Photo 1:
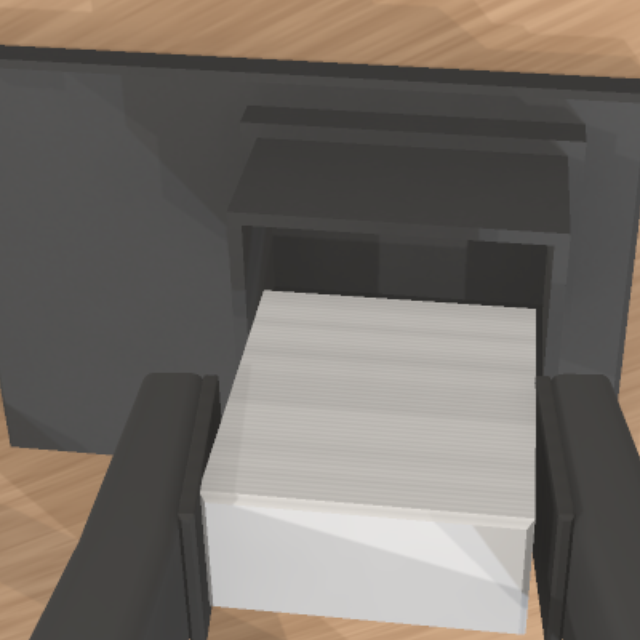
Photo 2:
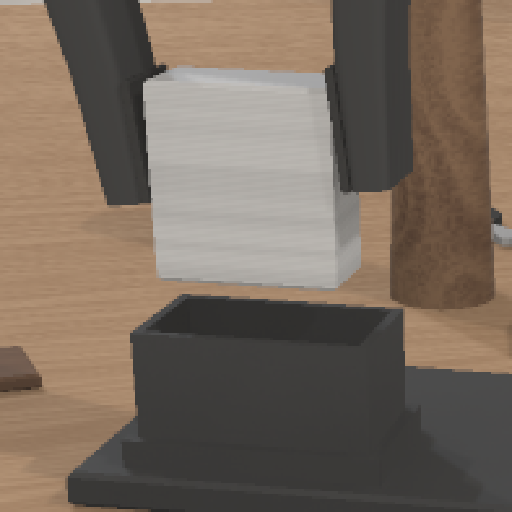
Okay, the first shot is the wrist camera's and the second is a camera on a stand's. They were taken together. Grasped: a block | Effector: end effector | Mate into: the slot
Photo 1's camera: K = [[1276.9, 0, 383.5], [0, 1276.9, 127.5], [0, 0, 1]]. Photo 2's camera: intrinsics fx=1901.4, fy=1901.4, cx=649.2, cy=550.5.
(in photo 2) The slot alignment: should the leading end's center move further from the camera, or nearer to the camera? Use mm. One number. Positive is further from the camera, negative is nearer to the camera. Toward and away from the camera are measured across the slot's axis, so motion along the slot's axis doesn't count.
-0.2
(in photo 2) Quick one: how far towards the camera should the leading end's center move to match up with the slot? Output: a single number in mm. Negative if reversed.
0.2
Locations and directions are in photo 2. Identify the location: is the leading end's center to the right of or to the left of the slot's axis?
Left
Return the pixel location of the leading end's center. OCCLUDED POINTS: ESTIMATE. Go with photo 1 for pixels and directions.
[398, 348]
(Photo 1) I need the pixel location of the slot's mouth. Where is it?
[395, 308]
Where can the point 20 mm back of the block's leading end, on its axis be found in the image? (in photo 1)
[377, 482]
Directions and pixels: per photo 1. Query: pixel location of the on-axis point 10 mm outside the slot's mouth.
[385, 364]
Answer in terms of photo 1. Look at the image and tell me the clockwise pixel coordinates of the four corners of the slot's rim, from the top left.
[241, 225], [554, 245], [542, 387], [249, 365]
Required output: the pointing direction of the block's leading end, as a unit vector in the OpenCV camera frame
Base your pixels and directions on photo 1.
[0.11, -0.47, 0.88]
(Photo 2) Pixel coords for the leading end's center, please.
[261, 275]
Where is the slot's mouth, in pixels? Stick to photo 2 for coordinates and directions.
[270, 320]
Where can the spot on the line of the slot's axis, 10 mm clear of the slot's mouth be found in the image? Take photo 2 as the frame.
[267, 258]
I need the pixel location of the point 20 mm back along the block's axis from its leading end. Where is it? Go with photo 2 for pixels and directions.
[254, 147]
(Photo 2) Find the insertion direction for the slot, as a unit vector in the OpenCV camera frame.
[-0.03, 0.92, 0.40]
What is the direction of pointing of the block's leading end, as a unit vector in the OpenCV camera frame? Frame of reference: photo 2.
[-0.03, 0.92, 0.40]
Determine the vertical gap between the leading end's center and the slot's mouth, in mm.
7.3 mm
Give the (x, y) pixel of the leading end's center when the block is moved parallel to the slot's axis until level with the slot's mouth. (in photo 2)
[263, 320]
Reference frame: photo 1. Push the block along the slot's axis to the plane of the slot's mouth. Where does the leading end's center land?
[405, 308]
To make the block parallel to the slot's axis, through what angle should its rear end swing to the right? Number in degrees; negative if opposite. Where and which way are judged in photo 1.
0
